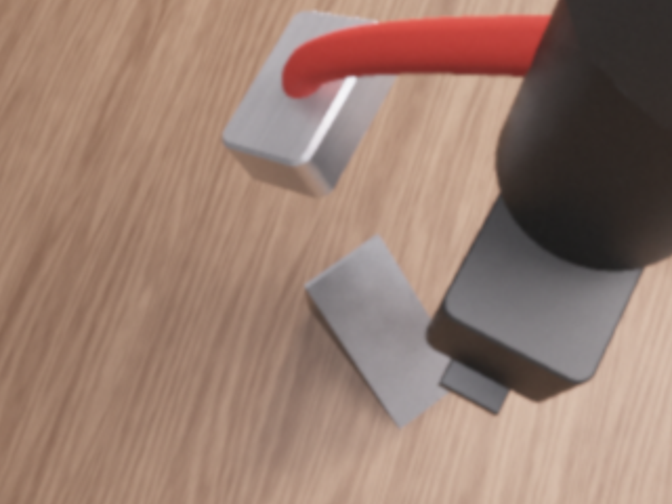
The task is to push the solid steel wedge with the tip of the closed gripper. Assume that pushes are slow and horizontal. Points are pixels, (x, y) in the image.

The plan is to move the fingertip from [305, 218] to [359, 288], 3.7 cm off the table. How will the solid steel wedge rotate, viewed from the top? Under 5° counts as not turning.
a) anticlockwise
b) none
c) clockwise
b
